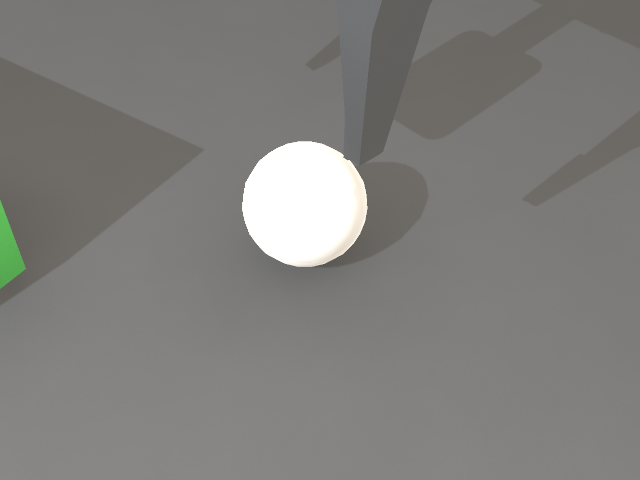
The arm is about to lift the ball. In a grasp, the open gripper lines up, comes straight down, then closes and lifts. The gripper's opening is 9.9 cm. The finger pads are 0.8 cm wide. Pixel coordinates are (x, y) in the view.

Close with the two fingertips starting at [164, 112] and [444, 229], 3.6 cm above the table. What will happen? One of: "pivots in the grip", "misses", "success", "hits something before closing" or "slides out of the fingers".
slides out of the fingers
